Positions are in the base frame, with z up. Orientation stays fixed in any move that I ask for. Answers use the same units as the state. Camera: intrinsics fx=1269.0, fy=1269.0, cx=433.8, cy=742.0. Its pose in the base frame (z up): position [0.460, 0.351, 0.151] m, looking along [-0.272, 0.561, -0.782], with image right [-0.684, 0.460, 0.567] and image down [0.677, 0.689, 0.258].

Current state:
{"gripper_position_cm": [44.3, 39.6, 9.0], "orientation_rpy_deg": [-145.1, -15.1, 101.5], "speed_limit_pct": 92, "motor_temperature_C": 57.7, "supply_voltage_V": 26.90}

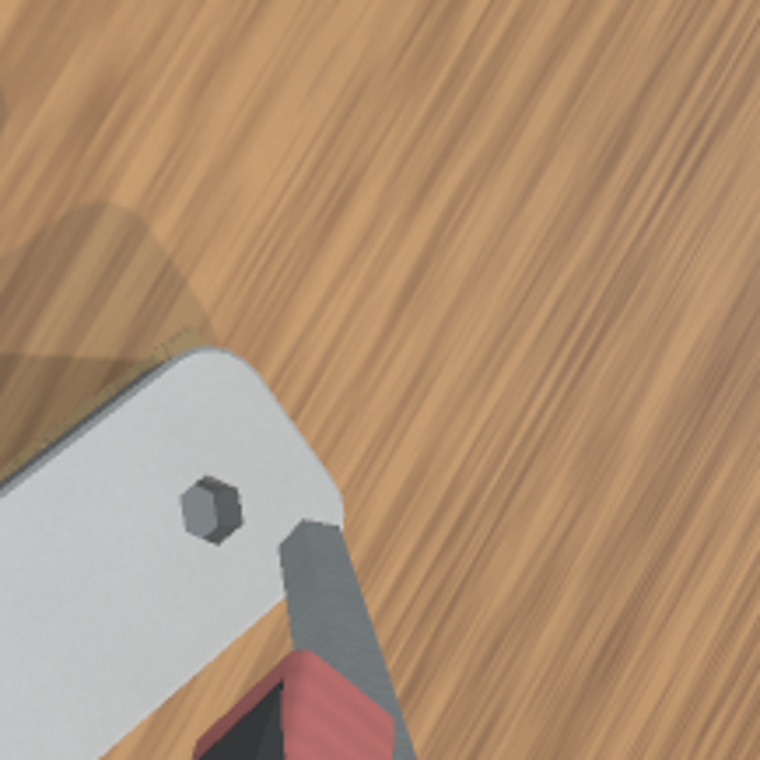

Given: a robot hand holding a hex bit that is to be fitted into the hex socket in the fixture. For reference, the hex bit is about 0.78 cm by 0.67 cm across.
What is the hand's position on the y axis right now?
39.6 cm
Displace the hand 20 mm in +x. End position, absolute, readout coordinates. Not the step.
[46.3, 39.6, 9.0]
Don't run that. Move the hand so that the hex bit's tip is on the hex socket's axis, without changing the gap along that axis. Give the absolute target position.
[44.4, 38.9, 8.9]
